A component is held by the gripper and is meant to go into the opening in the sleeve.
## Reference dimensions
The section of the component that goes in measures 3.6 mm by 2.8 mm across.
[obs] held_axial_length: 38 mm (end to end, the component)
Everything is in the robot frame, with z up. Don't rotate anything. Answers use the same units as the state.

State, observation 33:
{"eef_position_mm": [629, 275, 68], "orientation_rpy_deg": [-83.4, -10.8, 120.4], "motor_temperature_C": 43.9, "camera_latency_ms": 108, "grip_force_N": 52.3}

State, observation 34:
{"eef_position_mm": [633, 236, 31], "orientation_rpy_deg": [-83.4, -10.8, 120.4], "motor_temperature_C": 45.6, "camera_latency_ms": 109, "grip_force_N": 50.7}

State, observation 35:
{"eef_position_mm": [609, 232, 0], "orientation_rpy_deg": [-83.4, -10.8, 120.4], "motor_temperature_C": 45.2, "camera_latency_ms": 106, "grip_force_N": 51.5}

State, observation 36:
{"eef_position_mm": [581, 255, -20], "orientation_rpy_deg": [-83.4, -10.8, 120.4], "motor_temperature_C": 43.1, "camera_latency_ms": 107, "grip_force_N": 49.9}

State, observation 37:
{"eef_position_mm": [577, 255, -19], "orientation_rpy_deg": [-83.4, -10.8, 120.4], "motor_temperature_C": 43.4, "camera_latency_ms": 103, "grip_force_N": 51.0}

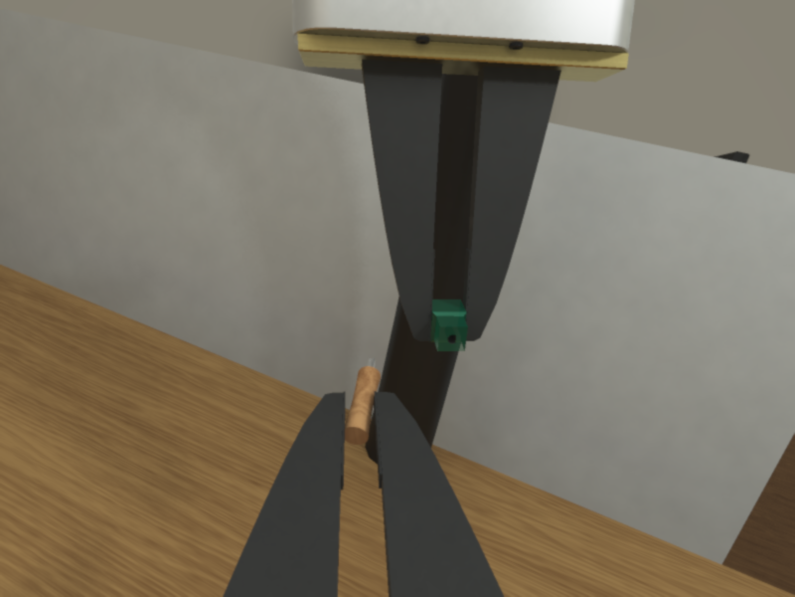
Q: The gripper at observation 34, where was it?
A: [633, 236, 31]
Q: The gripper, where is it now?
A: [577, 255, -19]
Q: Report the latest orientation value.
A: [-83.4, -10.8, 120.4]
